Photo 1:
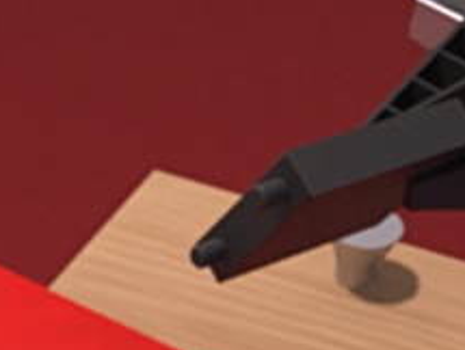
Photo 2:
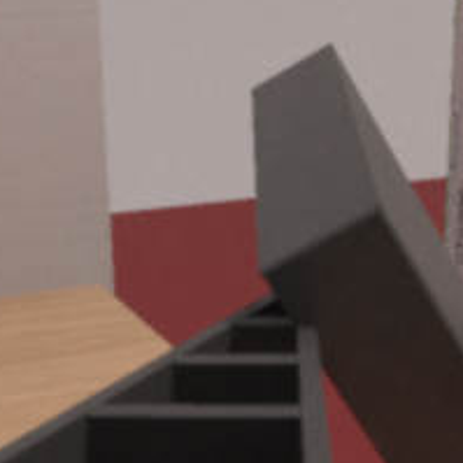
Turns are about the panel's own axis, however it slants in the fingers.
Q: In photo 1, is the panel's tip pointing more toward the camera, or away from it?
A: Toward
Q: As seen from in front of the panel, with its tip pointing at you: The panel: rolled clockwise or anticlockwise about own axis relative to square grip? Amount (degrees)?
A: 30.2° clockwise
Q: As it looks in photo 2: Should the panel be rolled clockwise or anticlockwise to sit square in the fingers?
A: Clockwise
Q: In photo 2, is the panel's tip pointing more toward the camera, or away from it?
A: Away
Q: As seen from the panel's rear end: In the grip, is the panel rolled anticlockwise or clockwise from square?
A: Anticlockwise
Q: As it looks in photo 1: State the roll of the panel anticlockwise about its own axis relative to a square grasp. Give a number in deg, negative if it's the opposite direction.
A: -30.2
